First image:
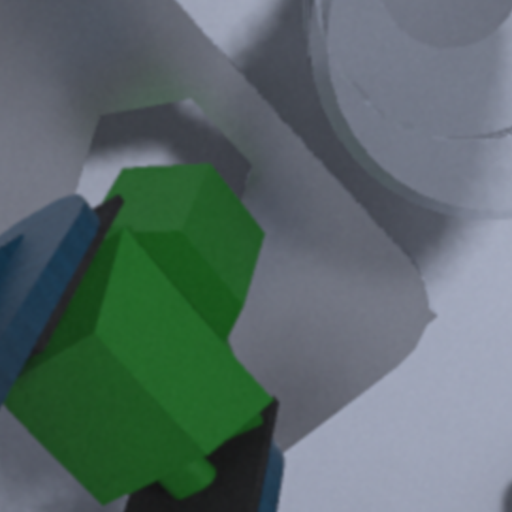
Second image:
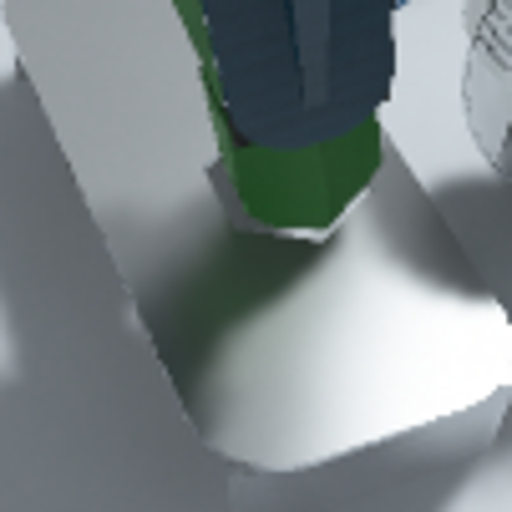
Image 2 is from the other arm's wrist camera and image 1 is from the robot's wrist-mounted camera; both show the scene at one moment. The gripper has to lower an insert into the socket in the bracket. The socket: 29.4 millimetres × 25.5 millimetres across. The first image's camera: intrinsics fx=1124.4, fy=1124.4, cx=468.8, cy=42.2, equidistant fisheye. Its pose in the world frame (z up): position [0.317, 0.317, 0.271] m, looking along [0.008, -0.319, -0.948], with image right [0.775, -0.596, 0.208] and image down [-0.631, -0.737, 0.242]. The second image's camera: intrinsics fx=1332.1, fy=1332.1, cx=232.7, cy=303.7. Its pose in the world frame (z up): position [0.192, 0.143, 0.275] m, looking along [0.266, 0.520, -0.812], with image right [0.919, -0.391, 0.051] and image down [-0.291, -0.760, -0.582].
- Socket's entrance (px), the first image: [162, 182]
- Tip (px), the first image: [188, 212]
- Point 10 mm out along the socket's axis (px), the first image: [159, 206]
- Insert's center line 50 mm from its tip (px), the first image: [106, 405]
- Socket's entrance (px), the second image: [286, 177]
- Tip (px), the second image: [305, 188]
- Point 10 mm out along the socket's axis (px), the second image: [291, 137]
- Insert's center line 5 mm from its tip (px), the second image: [301, 169]
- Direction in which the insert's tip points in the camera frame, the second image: [0.15, 0.55, 0.82]
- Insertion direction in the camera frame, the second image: [-0.05, 0.58, 0.81]
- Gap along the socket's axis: 3.1 mm
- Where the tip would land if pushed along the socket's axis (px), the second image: [303, 200]
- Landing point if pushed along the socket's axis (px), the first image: [188, 205]
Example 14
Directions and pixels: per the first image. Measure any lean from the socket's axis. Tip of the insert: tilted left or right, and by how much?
Right by 10°
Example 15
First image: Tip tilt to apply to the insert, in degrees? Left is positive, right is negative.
+10°
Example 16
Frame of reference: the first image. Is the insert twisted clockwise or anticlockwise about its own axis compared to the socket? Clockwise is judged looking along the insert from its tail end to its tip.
Clockwise
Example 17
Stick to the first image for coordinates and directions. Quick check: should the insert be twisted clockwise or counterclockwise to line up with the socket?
counterclockwise
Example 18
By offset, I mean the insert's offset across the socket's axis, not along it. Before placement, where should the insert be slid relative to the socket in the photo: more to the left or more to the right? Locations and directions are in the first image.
It should be slid more to the left.
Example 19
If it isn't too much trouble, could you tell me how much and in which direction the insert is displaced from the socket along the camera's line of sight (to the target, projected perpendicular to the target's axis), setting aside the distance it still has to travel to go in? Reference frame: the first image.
3.3 mm away from the camera
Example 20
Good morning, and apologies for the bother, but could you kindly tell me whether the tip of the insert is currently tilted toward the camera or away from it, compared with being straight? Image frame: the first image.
Toward
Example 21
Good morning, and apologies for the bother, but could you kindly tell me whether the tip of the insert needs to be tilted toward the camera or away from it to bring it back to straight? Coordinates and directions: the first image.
Away
